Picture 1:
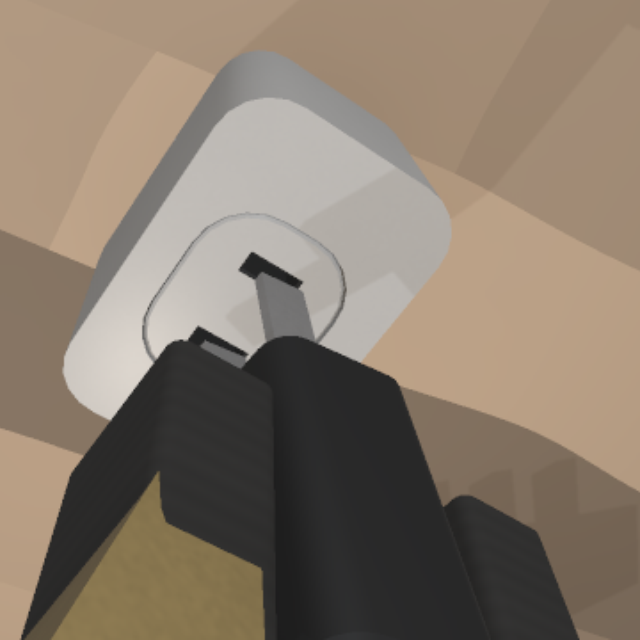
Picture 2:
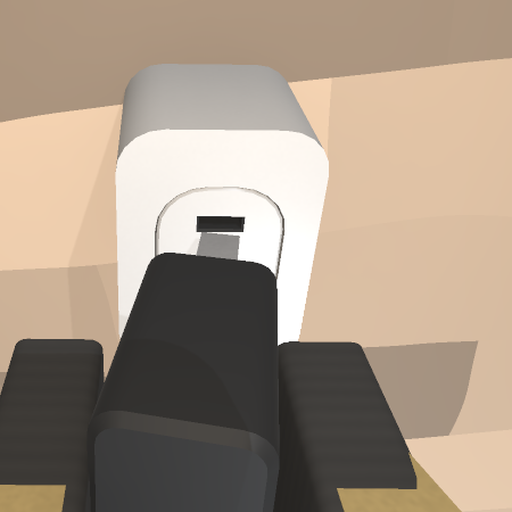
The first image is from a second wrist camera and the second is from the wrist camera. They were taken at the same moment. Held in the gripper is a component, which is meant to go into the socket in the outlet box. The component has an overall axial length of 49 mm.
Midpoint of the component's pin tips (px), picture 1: (249, 318)
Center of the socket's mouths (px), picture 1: (243, 313)
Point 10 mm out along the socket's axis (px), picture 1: (245, 354)
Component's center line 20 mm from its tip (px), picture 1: (270, 444)
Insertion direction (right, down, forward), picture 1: [-0.04, -0.37, 0.93]
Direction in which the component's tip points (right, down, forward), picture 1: [-0.12, -0.55, 0.82]
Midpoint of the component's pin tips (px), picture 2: (218, 269)
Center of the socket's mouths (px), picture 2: (217, 254)
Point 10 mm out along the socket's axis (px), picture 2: (223, 293)
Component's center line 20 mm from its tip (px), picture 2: (206, 344)
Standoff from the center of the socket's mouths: 2.8 mm
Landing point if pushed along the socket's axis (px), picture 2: (216, 259)
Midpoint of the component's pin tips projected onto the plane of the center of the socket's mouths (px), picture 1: (249, 307)

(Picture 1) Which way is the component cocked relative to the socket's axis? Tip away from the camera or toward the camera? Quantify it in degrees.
12° toward

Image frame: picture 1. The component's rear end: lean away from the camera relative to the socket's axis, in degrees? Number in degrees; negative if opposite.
12

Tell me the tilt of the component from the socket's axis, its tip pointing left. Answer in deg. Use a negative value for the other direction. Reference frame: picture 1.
4

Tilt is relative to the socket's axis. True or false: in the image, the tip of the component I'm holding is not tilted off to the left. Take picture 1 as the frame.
False

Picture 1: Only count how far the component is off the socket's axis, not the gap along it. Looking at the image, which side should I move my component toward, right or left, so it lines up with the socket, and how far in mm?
Left, 0.8 mm

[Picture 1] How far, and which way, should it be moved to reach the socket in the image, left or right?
0.8 mm left

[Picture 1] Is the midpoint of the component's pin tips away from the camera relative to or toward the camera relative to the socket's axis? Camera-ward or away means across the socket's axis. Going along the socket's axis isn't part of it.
Toward

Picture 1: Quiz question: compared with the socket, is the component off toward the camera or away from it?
Toward it

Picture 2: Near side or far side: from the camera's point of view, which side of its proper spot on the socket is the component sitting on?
Far side
